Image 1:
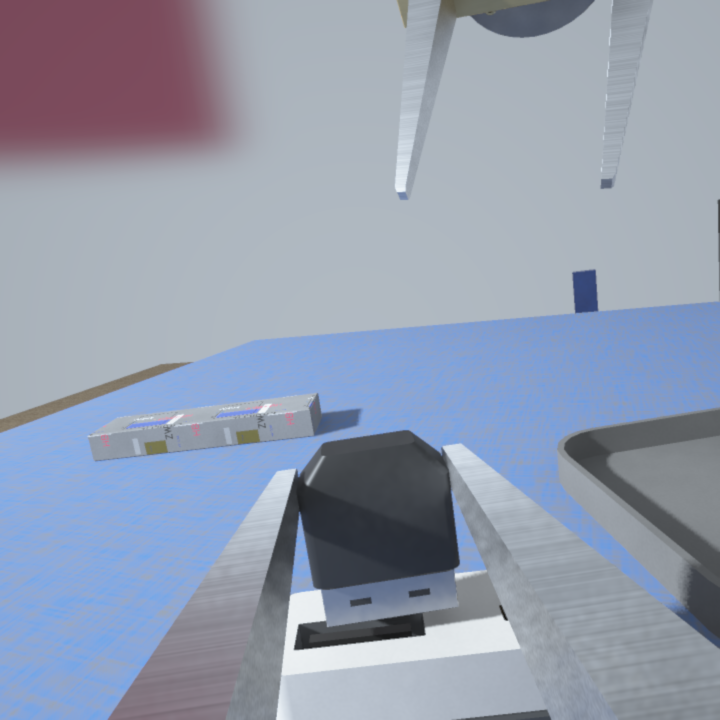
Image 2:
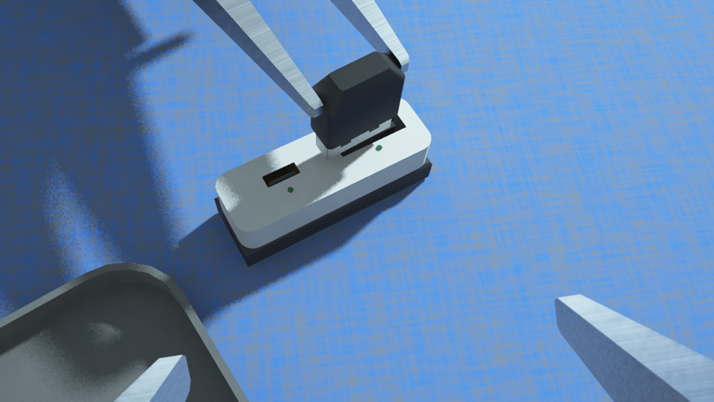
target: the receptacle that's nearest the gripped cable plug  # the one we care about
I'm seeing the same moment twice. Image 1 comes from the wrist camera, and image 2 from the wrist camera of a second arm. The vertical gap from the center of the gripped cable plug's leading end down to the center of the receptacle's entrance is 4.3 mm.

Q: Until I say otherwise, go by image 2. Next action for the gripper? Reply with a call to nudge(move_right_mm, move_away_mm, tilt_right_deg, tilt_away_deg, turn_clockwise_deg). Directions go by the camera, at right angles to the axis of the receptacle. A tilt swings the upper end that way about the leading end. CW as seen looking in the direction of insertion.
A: nudge(5.6, 4.5, 0, 0, 3)
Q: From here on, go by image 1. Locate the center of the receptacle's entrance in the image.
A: (359, 629)
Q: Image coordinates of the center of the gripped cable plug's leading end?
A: (391, 605)
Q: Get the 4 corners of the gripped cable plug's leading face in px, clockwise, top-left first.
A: (327, 603), (451, 584), (459, 607), (327, 628)
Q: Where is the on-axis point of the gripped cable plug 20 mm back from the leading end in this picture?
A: (377, 515)
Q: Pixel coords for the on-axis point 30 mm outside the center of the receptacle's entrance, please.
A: (337, 493)
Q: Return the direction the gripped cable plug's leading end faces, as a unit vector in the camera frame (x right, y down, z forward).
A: [0.14, 0.97, 0.19]
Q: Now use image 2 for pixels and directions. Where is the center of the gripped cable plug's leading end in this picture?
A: (353, 135)
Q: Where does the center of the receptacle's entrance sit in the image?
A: (369, 133)
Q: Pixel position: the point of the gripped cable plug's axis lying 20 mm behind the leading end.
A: (356, 100)
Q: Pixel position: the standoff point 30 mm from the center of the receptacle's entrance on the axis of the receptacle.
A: (376, 80)
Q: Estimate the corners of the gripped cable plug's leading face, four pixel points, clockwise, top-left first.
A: (315, 144), (378, 111), (390, 126), (327, 160)
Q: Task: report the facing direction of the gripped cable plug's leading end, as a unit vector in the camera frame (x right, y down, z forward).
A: [-0.06, 0.46, 0.89]
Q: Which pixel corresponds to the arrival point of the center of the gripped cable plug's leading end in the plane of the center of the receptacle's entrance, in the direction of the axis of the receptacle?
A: (352, 142)
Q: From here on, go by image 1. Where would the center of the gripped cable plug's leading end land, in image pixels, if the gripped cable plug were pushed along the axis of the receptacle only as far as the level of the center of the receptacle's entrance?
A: (394, 624)
